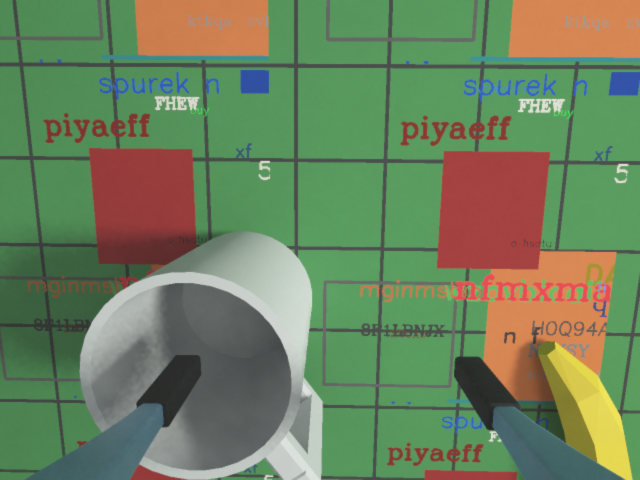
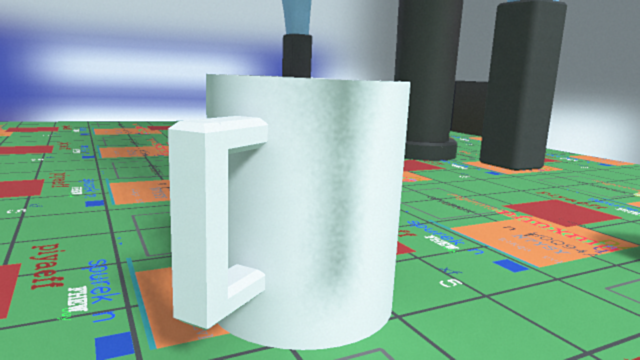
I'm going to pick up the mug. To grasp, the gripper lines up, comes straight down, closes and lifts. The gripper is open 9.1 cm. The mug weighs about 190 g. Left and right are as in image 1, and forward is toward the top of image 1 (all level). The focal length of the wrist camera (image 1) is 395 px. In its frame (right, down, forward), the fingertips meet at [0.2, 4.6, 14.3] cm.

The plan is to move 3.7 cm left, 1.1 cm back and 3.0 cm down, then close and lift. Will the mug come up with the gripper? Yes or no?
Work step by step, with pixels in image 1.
Open fingertips: [140, 355] and [346, 356]
Their height above the table: 4.3 cm
Way in: clear.
The fingers overlap it by 4.4 cm from their tips.
Width at the pads: 6.8 cm
Once gripped, the pads press on it about 20° from head-on.
Weight: about 190 g
Center of mass: [236, 334], 0.8 cm horizontally from the middle of where it's gripped
The pads can hold that.
Answer: Yes

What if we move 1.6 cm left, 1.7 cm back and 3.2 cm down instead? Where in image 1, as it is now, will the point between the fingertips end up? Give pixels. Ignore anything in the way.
[292, 366]

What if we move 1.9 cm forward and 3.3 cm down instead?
[327, 289]

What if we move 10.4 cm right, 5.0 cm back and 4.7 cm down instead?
[537, 417]

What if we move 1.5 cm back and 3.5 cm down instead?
[326, 360]

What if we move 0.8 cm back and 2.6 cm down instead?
[326, 354]

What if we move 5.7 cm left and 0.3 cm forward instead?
[169, 357]
